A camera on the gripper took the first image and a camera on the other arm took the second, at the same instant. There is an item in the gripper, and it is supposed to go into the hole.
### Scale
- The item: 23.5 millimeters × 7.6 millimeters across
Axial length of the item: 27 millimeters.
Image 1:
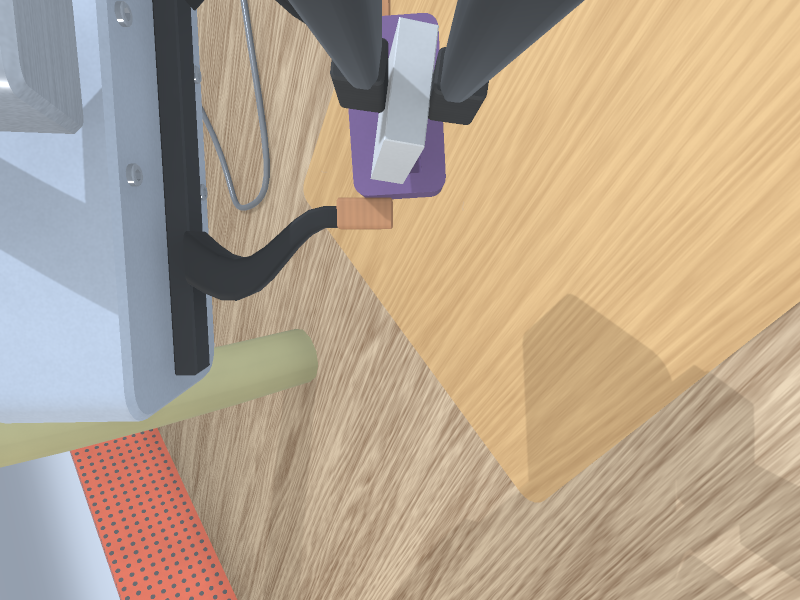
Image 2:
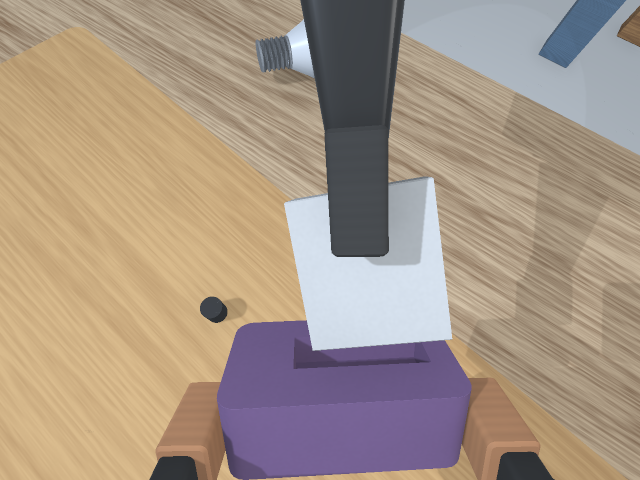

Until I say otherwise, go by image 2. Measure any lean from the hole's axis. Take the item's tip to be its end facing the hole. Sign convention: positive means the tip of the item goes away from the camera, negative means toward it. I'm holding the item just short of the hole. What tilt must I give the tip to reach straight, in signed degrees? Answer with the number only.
9
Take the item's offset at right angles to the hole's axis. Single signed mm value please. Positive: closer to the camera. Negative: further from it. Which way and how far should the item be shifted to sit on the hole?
-1.2
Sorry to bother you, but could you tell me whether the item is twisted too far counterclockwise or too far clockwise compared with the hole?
Clockwise
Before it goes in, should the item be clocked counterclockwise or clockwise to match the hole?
counterclockwise
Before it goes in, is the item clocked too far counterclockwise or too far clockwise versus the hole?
clockwise
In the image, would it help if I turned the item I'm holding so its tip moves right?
No
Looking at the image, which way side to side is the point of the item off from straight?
Right
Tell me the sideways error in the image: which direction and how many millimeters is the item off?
Right, 3.7 mm
